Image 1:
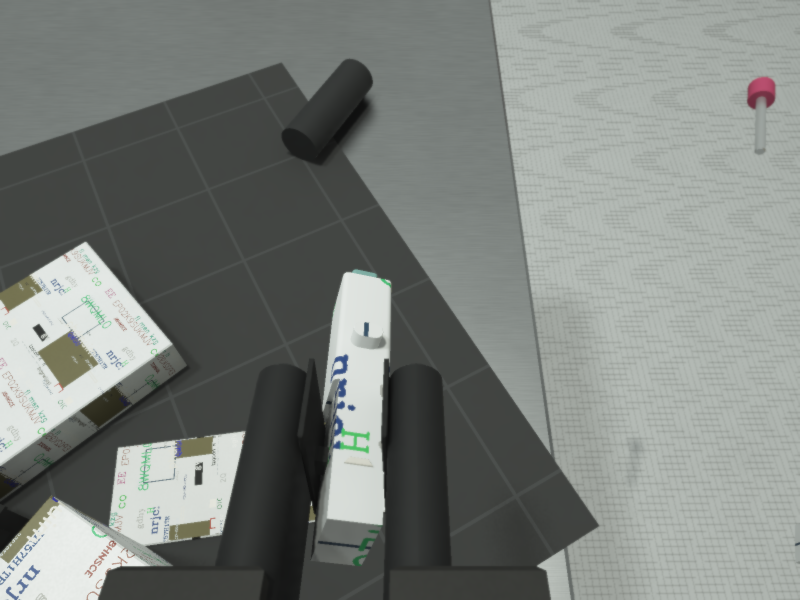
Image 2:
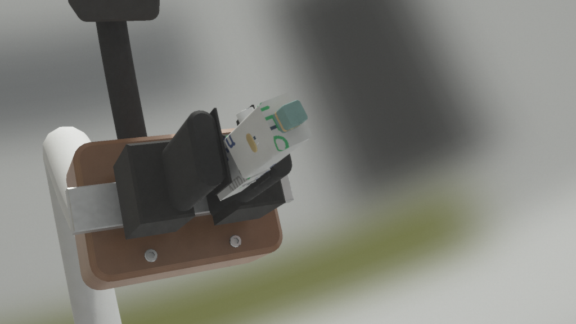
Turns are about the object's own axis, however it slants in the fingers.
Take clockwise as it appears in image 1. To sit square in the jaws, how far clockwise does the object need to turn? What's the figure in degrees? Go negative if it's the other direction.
-16

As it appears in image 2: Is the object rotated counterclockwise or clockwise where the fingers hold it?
Counterclockwise

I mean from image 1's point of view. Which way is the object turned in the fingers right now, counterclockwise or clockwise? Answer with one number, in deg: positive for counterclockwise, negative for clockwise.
-16

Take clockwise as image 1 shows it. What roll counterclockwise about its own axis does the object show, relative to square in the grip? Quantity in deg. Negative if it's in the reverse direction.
-16
